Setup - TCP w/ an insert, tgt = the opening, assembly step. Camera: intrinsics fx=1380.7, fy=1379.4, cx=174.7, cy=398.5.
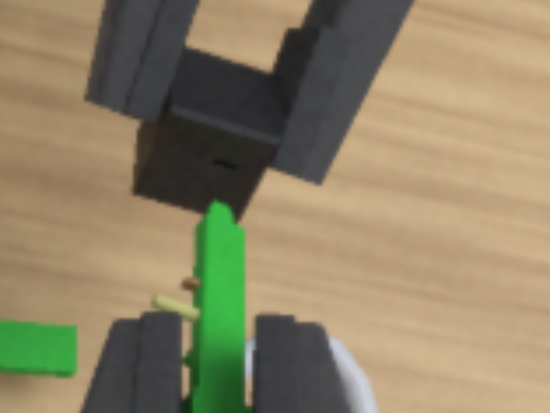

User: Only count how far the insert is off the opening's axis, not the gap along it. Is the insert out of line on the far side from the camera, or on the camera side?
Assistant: On the far side from the camera, 1.9 mm.
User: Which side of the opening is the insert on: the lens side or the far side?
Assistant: the far side
